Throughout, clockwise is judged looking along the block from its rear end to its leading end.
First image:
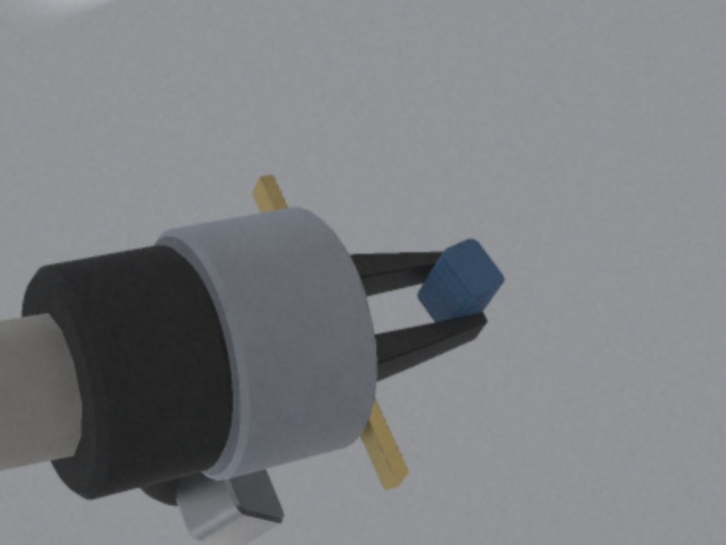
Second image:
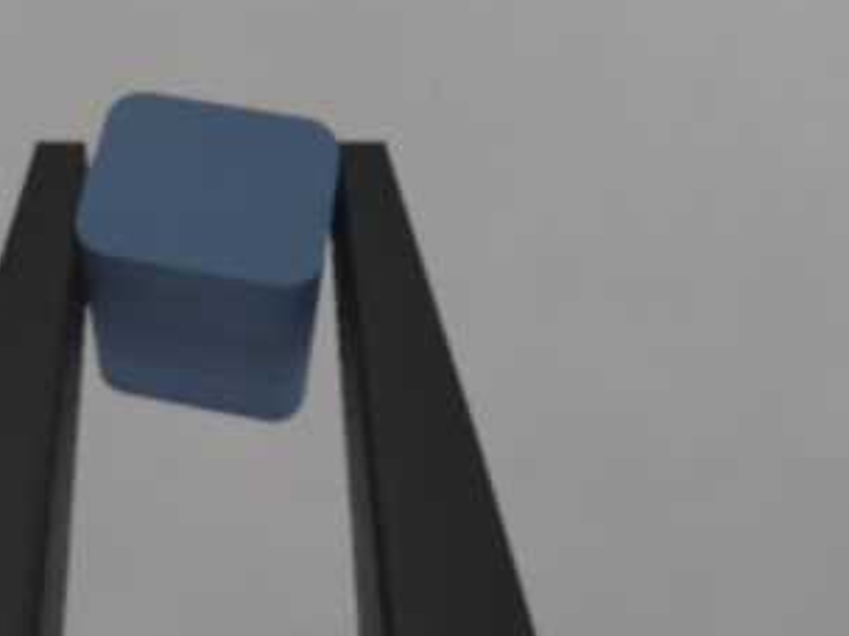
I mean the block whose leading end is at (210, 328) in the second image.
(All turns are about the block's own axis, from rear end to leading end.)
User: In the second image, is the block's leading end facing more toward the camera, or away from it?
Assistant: away
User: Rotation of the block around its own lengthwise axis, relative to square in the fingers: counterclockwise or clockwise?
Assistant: clockwise
